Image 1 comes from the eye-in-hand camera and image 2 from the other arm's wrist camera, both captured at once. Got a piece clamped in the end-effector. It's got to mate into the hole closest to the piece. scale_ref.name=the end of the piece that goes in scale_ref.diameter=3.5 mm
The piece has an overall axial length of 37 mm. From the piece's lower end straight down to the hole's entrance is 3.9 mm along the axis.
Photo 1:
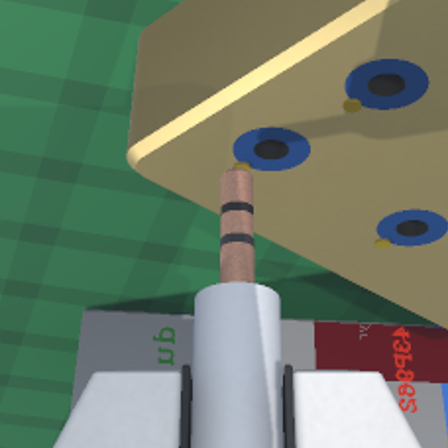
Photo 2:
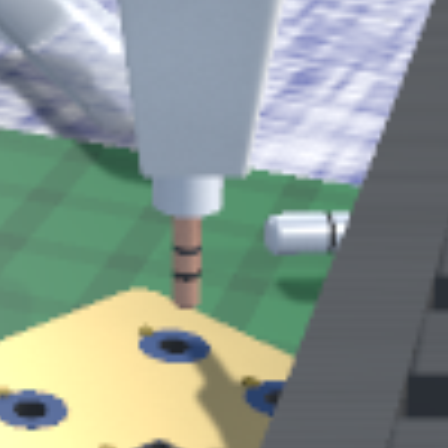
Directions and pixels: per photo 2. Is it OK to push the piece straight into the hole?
No. Tilt the piece's tail end 3° to the right, pivoting on its tip. Shift the piece 1.0 mm to the left and 3.9 mm nearer to the camera. Then guide it straight in.
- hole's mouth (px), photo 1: (271, 149)
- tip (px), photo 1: (237, 173)
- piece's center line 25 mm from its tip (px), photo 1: (237, 417)
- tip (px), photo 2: (185, 305)
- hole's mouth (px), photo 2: (174, 346)
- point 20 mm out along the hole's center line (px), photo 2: (185, 198)
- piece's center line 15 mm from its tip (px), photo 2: (187, 195)
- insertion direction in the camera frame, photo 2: [-0.04, 0.95, 0.32]
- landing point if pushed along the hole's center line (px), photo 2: (183, 332)
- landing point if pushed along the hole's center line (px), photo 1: (237, 142)
